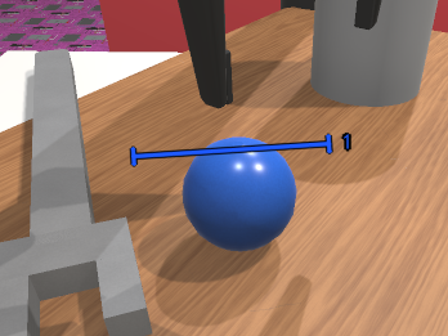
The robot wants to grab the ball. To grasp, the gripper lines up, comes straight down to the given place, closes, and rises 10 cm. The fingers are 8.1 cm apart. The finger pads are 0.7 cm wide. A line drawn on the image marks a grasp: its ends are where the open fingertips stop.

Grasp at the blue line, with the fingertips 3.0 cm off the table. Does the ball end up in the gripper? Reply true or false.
false
